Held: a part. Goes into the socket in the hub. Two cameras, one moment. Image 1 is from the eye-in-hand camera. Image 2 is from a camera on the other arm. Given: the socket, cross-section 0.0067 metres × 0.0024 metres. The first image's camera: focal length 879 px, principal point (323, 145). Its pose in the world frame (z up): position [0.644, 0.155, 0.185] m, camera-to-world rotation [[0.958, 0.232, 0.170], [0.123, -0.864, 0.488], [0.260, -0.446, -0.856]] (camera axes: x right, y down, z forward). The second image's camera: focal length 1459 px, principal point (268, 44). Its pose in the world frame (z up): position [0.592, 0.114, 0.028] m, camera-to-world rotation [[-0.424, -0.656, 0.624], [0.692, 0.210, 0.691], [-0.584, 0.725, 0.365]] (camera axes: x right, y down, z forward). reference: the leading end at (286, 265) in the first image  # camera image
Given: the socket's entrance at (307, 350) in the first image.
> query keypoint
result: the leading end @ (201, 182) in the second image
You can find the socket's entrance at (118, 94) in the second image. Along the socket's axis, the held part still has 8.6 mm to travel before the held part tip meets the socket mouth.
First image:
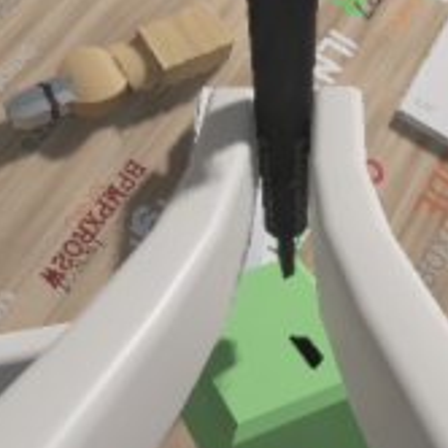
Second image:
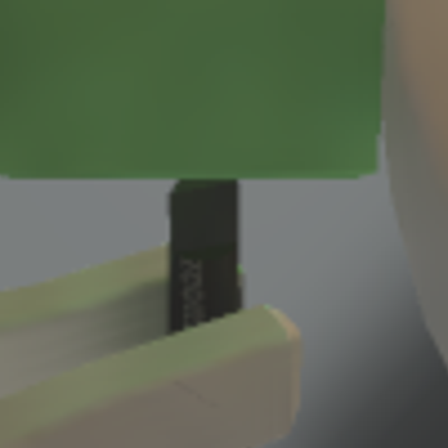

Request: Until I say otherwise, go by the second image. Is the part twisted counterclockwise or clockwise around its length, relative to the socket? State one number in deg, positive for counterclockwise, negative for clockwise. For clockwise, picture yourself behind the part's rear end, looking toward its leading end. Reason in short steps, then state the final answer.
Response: Across its leading end, its midline runs from (167, 188) to (235, 176)
Matched to the socket, that would run from (166, 182) to (236, 182)
So it's rolled about 17° clockwise
Answer: -17
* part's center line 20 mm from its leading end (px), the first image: (284, 123)
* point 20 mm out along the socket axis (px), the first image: (304, 216)
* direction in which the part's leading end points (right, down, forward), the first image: [-0.01, 0.87, 0.49]
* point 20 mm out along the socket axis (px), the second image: (129, 297)
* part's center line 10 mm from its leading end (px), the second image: (204, 279)
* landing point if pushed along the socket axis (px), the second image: (199, 91)
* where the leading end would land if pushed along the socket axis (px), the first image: (288, 318)
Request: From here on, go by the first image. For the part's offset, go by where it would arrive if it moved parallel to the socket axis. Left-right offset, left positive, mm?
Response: 2.4 mm
